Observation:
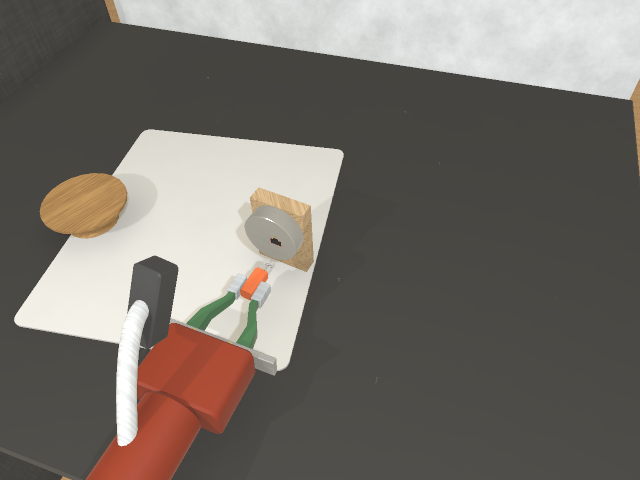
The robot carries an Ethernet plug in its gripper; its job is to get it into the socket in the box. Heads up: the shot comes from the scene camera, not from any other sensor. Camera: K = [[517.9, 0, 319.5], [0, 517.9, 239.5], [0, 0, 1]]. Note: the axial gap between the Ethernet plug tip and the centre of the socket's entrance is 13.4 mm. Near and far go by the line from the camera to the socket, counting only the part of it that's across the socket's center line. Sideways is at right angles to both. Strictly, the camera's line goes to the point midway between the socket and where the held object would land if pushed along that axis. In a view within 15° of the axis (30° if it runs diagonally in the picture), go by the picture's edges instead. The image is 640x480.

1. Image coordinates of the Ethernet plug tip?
(269, 261)
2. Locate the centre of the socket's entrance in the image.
(275, 242)
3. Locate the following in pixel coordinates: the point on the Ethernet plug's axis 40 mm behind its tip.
(248, 291)
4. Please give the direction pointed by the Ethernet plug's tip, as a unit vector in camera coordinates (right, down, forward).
[0.44, -0.68, 0.59]
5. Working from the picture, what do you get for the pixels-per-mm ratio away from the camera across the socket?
0.5
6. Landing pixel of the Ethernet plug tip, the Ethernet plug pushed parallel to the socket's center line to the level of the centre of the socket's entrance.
(276, 252)
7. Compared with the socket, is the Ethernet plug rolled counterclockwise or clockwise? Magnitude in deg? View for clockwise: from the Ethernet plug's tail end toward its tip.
Unclear from this view: somewhere between 17.0° clockwise and 20.0° counterclockwise. A closer look or another angle would help.
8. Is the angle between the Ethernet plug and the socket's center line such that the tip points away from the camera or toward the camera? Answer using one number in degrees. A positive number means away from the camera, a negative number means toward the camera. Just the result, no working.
0.6
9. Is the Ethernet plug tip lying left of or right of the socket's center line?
right
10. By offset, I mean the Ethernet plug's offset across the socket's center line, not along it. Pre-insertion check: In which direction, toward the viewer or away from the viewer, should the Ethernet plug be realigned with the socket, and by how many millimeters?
Toward the viewer, 14.3 mm
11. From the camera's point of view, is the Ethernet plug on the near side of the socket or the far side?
The far side.
